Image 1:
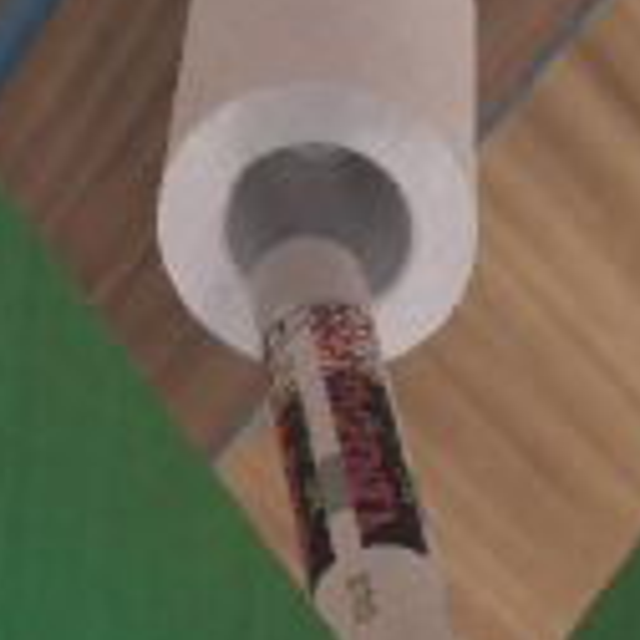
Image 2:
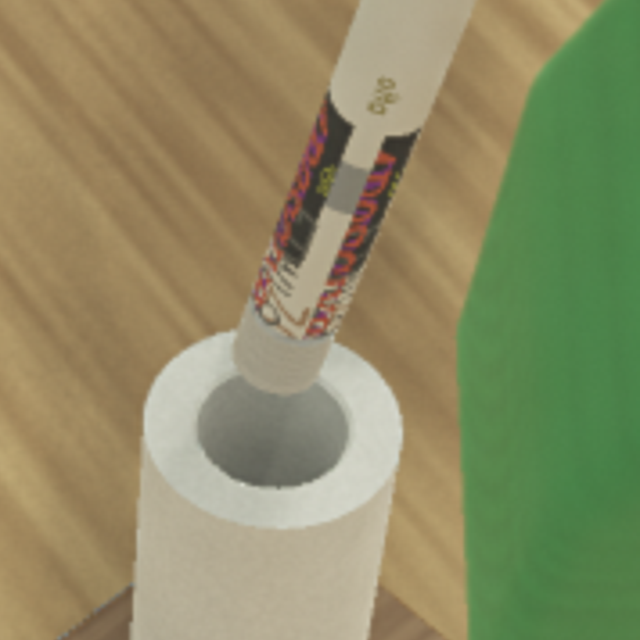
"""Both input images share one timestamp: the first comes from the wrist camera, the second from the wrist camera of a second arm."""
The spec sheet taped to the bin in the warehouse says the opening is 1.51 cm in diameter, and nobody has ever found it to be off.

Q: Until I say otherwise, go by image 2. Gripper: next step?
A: Swing the held pen's back end 10° left, pivoting on its leading end. Then guide it straight in.
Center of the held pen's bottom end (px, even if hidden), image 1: (304, 282)
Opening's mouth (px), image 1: (317, 235)
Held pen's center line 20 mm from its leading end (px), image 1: (340, 436)
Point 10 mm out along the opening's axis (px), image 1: (312, 305)
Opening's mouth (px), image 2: (273, 425)
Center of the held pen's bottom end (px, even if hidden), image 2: (273, 364)
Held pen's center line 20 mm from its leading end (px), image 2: (326, 231)
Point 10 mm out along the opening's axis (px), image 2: (280, 360)
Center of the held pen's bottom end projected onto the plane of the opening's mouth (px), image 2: (267, 417)
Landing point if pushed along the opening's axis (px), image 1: (309, 224)

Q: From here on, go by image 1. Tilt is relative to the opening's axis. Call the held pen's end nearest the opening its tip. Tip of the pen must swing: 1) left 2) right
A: 2

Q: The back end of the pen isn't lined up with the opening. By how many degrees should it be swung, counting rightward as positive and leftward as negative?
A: -10°
